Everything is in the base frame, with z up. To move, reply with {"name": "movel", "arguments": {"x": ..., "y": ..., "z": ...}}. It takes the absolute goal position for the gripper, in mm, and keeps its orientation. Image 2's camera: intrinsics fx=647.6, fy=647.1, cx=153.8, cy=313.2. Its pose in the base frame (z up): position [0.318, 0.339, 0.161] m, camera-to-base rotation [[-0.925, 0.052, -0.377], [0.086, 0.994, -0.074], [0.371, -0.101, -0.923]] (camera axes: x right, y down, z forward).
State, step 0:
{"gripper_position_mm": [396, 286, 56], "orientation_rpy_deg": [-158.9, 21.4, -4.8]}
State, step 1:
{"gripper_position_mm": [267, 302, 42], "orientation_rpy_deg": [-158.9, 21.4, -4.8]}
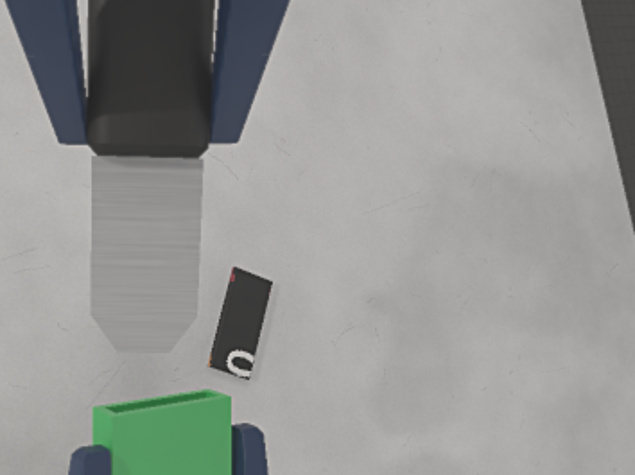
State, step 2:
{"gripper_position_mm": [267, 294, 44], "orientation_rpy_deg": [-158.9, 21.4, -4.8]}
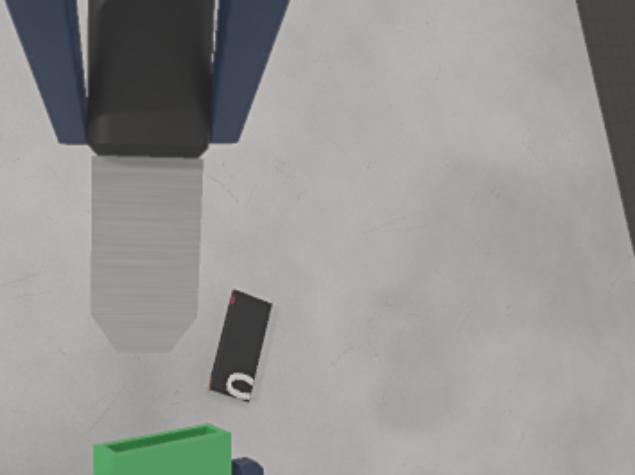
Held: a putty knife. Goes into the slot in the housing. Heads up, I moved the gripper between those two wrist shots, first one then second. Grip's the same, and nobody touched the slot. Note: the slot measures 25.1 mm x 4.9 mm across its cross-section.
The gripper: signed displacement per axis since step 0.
[-129, 8, -12]
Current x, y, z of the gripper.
[267, 294, 44]
